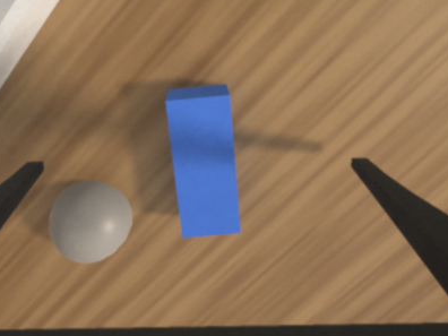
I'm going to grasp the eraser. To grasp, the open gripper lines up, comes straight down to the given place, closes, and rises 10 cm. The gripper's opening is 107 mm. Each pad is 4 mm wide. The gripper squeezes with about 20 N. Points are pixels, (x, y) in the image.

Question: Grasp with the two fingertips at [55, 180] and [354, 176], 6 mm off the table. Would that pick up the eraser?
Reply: Yes
